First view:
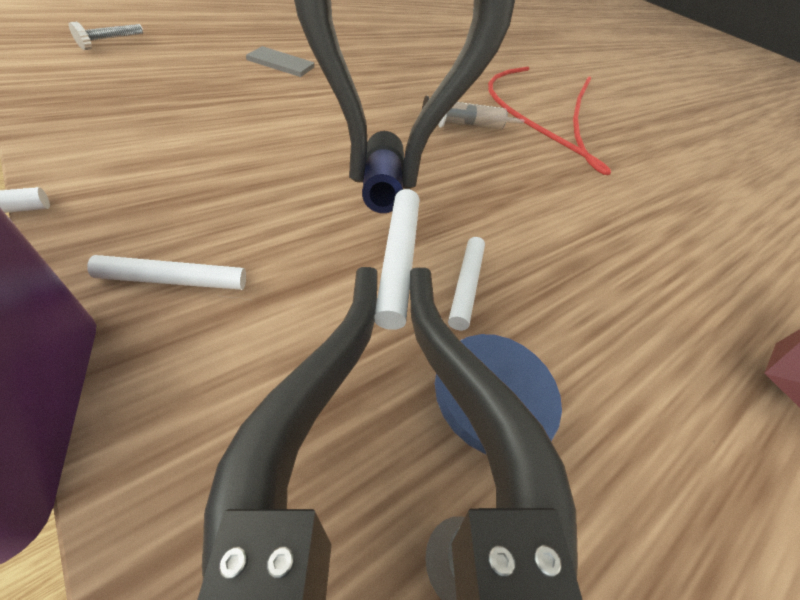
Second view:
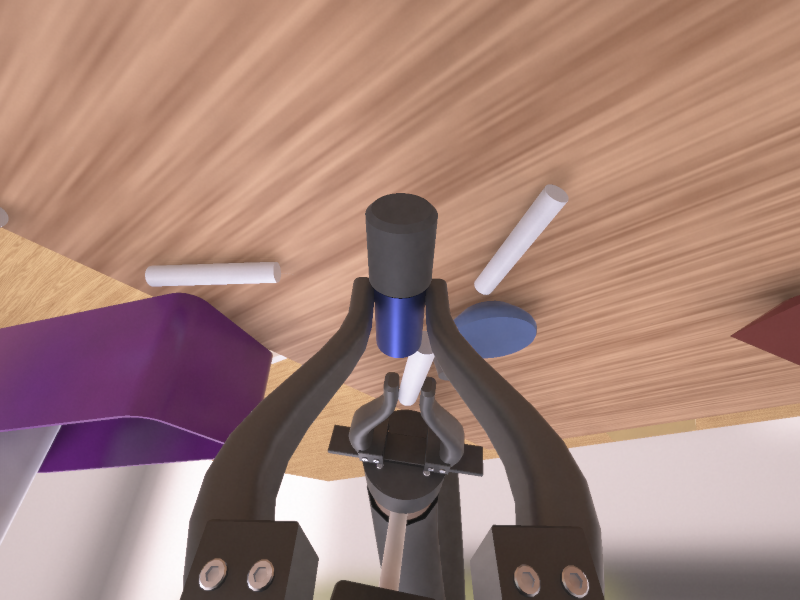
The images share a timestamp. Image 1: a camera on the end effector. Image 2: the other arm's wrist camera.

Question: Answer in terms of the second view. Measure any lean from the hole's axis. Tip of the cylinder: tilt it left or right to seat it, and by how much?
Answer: Left by 6°
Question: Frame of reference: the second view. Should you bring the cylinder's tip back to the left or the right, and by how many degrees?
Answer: The left, 6°
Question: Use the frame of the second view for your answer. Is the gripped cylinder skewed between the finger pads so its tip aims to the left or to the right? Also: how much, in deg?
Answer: Right, 6 degrees
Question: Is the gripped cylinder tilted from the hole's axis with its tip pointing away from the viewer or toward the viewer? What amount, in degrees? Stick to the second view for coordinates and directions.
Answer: Toward, 12 degrees
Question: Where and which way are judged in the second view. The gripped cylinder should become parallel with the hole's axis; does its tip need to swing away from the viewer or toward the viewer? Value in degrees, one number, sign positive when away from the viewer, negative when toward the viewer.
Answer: 12
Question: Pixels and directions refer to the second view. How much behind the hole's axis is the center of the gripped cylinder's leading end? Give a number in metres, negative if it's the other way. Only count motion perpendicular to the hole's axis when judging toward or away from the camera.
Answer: 0.001
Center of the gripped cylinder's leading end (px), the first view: (407, 199)
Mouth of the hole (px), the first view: (382, 194)
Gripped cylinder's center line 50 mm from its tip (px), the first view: (395, 281)
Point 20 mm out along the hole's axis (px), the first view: (381, 215)
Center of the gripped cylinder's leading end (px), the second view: (425, 342)
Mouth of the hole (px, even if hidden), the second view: (398, 339)
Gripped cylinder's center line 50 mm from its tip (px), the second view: (411, 385)
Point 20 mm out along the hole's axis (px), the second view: (398, 367)
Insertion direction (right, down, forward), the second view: [0.02, -0.72, -0.70]
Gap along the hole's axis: 0.002 m
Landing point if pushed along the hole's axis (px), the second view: (426, 339)
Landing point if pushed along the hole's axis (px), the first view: (407, 198)
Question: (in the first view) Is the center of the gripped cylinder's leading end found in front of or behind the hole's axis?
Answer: Behind
